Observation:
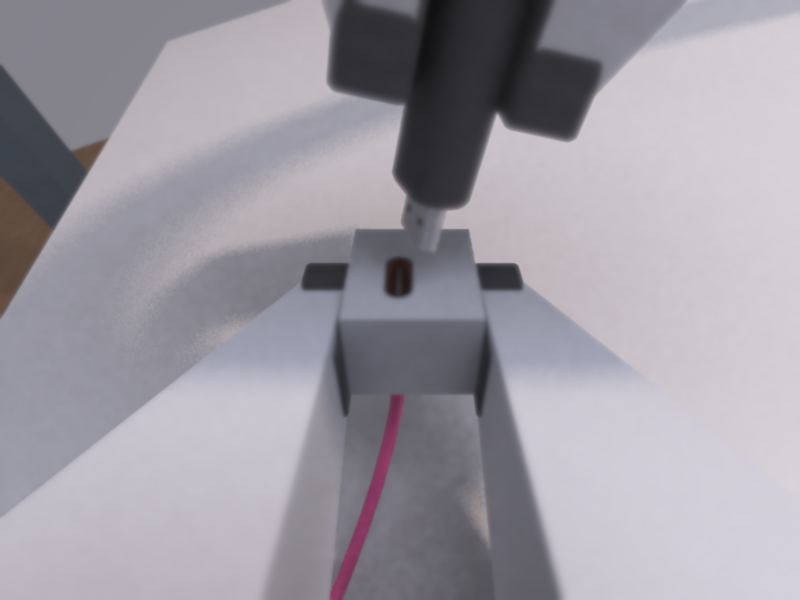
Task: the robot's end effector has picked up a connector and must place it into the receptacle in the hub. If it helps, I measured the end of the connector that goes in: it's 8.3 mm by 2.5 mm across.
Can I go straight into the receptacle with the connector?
No. Swing the connector's back end 12° to the left, pivoting on its tip. Twist it 23° clockwise, as seen from its back end. Move the connector 2.7 mm to the left and 0.7 mm further from the camera. Then slide it straight in.
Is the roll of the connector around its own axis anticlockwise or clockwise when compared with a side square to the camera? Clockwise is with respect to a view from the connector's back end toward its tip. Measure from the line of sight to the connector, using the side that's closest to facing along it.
Anticlockwise
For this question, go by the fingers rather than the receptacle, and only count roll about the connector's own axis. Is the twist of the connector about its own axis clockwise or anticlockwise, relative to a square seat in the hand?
Anticlockwise
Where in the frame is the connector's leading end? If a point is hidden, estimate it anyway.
(417, 236)
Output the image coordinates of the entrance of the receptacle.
(398, 276)
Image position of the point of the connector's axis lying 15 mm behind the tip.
(444, 124)
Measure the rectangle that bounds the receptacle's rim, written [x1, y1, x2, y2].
[387, 259, 409, 295]
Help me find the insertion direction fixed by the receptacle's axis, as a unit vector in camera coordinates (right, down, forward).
[0.00, 0.76, 0.65]
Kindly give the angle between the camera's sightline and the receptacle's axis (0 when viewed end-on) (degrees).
53
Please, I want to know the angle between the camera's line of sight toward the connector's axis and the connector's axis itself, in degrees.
61
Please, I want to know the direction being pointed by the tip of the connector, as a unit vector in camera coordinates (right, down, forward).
[-0.20, 0.76, 0.61]
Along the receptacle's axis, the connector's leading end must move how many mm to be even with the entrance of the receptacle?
7.3 mm
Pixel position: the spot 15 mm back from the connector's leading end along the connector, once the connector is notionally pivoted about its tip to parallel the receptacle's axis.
(418, 122)
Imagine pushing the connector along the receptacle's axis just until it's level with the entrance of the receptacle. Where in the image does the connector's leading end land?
(417, 279)
